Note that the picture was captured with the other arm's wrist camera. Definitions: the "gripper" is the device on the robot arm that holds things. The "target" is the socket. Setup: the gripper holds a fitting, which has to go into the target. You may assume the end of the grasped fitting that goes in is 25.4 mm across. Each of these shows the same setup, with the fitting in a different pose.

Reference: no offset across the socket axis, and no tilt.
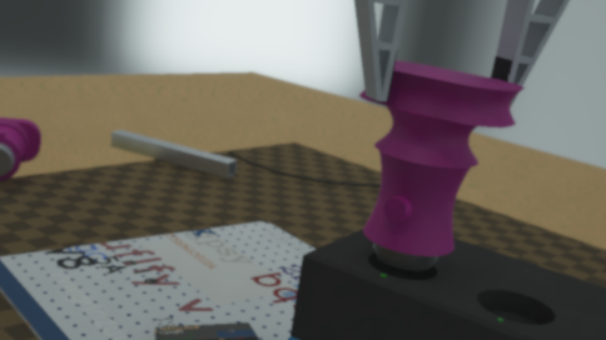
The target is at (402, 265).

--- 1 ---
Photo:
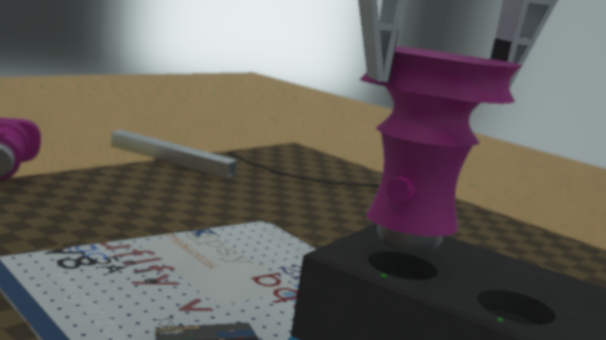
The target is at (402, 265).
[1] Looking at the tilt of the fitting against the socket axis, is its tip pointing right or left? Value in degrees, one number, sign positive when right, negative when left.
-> 2
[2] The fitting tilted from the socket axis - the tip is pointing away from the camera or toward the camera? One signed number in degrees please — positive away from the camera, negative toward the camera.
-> -2
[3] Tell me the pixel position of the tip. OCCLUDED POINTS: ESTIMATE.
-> (408, 241)
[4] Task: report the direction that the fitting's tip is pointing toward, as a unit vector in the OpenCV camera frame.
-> [-0.10, 0.95, 0.30]
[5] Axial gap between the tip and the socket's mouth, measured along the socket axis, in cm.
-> 0.9 cm

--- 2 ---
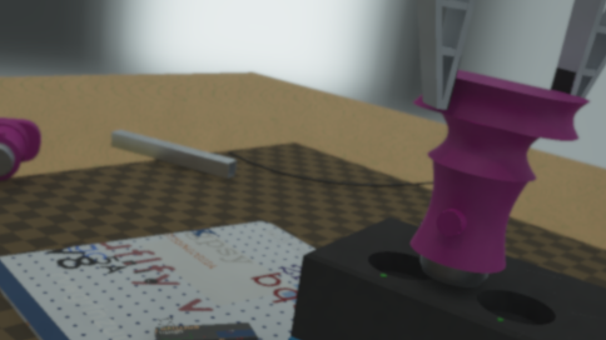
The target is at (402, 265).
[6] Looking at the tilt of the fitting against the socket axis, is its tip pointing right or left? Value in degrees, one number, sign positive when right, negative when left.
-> -2
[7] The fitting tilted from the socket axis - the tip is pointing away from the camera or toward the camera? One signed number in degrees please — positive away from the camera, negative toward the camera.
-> -1
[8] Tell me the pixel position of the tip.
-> (451, 274)
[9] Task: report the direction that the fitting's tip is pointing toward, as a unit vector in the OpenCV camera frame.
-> [-0.16, 0.94, 0.31]
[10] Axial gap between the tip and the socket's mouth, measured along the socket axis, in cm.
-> 0.4 cm

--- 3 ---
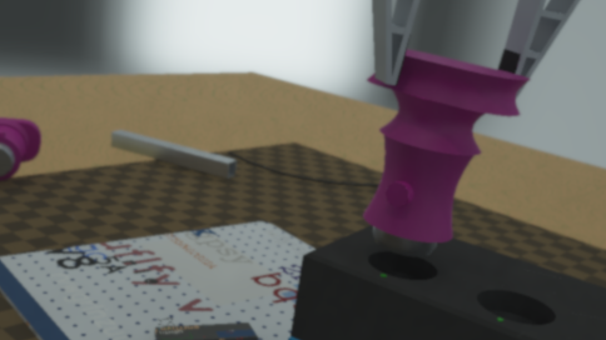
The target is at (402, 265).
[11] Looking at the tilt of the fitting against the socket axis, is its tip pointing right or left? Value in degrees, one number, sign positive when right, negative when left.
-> -3
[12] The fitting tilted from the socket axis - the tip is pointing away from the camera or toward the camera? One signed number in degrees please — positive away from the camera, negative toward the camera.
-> -1
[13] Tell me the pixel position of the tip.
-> (402, 245)
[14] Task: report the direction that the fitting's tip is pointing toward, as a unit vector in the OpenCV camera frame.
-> [-0.18, 0.93, 0.31]
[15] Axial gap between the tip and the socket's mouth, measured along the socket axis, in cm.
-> 0.7 cm

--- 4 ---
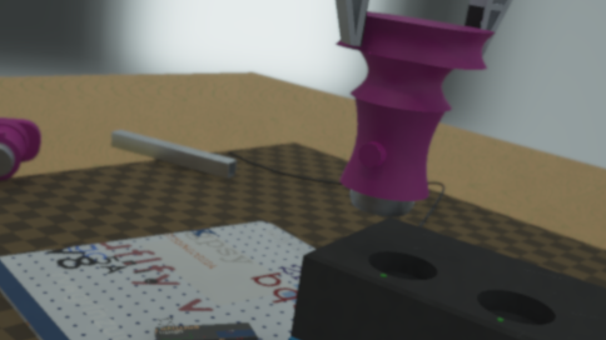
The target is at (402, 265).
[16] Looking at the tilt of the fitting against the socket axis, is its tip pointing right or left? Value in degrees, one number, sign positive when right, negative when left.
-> 0
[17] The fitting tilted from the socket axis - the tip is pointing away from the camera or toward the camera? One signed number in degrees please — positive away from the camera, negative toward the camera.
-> 0
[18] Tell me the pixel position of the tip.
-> (380, 207)
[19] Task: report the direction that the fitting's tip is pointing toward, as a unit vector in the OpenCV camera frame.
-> [-0.12, 0.94, 0.33]
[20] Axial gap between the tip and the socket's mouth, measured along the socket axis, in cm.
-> 1.9 cm

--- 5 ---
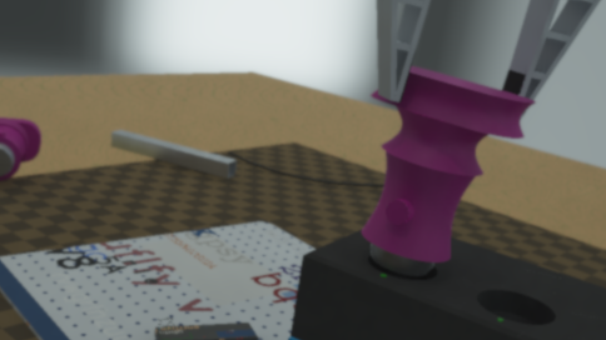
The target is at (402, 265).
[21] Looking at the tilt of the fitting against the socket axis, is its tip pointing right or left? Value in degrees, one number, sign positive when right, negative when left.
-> -5
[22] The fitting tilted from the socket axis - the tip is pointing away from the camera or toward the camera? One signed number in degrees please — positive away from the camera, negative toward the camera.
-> -3
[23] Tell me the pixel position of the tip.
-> (399, 263)
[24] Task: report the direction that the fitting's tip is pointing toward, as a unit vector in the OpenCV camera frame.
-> [-0.22, 0.93, 0.30]
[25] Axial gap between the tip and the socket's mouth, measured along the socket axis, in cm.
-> 0.1 cm
